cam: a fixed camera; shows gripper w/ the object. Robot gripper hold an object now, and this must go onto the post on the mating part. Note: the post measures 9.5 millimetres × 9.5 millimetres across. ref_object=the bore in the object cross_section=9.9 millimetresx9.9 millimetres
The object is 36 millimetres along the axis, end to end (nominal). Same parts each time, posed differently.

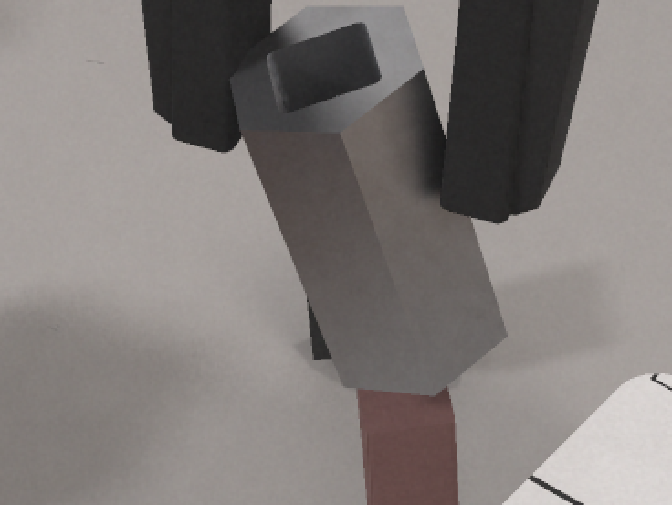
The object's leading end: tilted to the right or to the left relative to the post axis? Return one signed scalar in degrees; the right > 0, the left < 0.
11
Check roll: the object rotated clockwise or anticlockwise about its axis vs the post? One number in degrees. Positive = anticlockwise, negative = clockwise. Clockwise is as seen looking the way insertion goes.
2
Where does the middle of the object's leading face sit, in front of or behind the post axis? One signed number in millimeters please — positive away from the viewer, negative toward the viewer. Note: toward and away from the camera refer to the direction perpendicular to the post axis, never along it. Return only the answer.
1
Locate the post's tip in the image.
[404, 396]
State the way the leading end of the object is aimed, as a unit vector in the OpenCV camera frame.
[0.34, 0.68, 0.65]

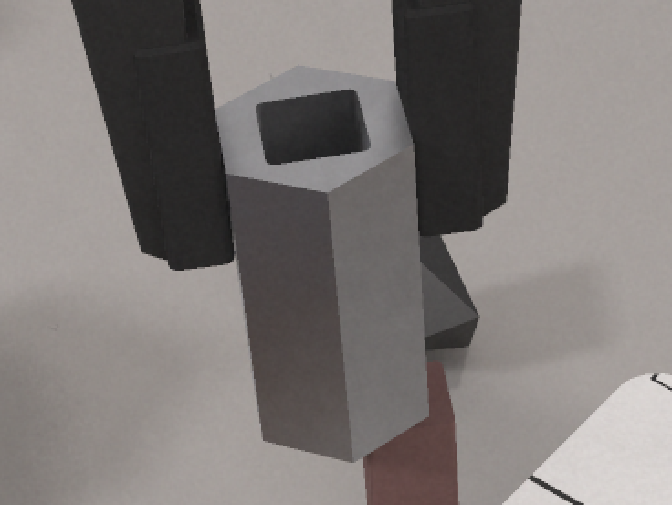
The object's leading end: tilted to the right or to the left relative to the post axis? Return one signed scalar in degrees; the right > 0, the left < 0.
0
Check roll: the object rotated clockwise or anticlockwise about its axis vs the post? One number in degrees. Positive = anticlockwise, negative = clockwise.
2
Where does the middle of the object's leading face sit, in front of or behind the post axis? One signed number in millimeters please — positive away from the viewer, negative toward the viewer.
-1
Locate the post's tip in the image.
[404, 396]
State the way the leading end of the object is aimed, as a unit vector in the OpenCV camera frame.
[0.14, 0.73, 0.67]

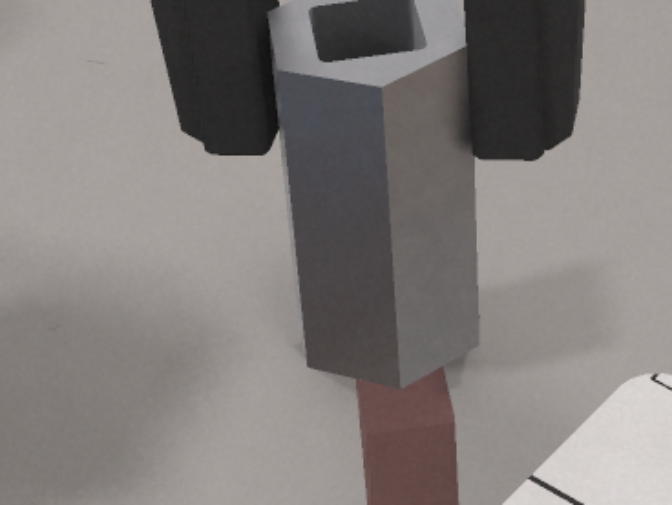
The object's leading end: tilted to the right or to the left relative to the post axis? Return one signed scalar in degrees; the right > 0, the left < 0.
0
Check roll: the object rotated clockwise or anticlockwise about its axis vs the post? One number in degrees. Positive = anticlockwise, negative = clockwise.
0
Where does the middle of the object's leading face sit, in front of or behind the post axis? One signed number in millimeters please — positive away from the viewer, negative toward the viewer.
0
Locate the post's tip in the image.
[404, 396]
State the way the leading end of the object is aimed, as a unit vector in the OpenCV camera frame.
[0.13, 0.76, 0.63]

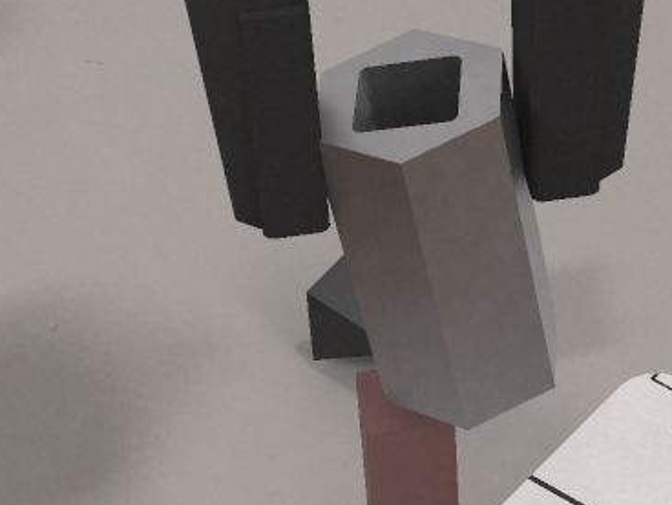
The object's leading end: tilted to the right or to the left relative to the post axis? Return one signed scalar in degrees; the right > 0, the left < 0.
8
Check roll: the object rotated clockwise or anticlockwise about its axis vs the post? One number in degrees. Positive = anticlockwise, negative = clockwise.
-12
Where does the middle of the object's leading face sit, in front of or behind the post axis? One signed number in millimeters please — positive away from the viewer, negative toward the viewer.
1
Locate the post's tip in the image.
[404, 396]
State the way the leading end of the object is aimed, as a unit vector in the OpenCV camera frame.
[0.28, 0.70, 0.65]

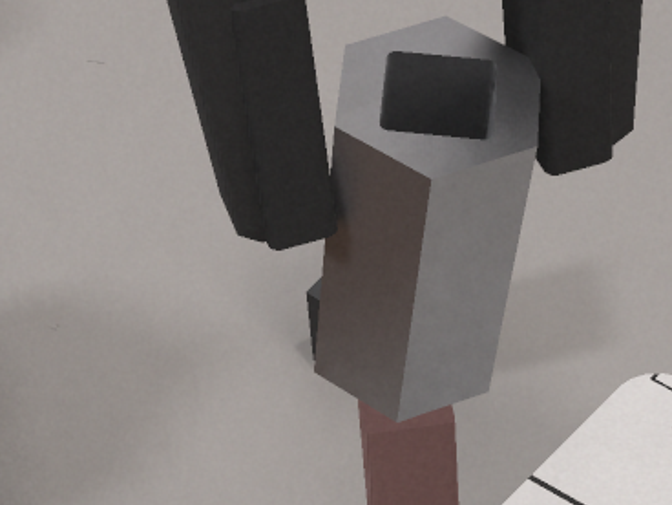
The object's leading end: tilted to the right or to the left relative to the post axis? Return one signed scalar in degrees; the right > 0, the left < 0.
-7
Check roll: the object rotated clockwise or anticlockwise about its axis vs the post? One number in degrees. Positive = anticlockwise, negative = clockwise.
-12
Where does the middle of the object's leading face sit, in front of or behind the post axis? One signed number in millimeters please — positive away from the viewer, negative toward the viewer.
-3
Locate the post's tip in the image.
[404, 396]
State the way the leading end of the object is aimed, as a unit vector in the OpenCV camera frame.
[0.02, 0.62, 0.79]

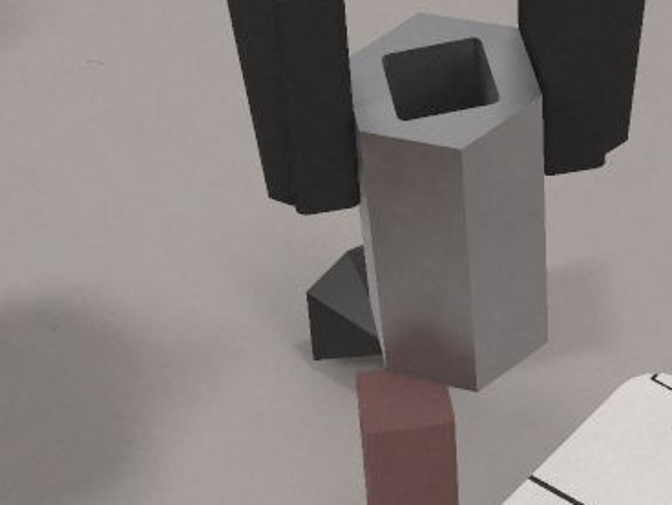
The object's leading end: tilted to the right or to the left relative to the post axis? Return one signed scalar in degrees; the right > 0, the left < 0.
1
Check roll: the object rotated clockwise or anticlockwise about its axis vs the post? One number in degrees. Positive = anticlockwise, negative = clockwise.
2
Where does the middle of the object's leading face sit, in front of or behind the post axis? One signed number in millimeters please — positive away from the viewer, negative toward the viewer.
10
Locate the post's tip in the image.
[404, 396]
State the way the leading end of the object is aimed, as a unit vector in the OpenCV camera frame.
[0.17, 0.66, 0.74]

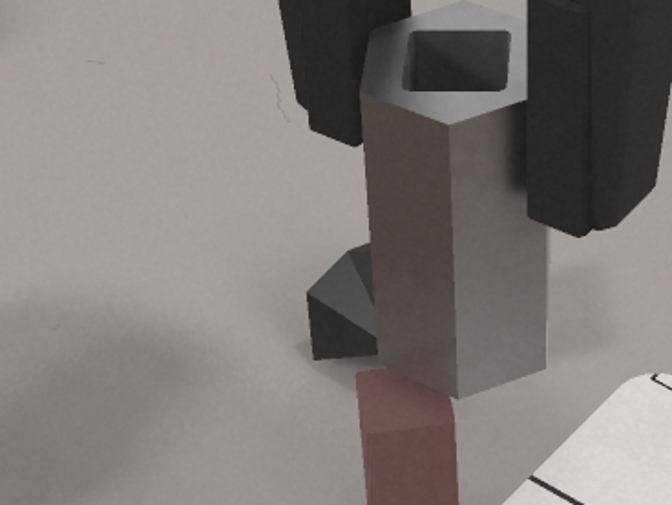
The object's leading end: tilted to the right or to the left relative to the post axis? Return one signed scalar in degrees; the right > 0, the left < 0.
0
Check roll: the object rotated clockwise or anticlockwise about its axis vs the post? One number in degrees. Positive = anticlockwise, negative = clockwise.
-13
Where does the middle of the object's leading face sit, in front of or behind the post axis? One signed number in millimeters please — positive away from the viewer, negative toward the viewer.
6
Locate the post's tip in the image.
[404, 396]
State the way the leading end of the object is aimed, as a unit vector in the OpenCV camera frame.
[0.13, 0.73, 0.67]
